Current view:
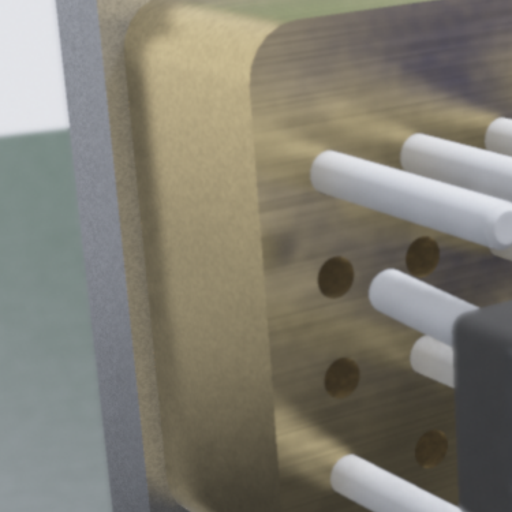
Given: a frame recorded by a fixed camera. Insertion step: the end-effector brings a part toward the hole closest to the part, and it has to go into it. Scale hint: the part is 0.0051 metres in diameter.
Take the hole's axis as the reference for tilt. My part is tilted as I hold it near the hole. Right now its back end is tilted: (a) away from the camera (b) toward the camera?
b
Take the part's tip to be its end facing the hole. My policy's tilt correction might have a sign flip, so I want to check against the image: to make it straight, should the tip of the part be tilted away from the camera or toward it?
The tip should be tilted toward the camera.
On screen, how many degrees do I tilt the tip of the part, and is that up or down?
2.6°, down
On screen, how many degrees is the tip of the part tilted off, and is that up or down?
2.6°, up
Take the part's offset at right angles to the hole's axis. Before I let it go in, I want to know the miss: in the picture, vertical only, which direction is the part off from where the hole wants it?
Up
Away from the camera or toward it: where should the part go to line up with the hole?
Away from it
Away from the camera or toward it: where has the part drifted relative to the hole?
Toward it
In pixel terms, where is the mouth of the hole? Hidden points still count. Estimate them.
[335, 277]
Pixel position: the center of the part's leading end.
[385, 289]
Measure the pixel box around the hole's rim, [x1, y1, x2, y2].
[317, 256, 354, 298]
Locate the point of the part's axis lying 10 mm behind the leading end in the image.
[428, 310]
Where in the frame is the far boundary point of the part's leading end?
[397, 294]
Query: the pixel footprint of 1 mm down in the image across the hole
8.3
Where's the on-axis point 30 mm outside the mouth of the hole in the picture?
[487, 335]
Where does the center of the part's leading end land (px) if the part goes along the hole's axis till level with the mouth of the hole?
[327, 267]
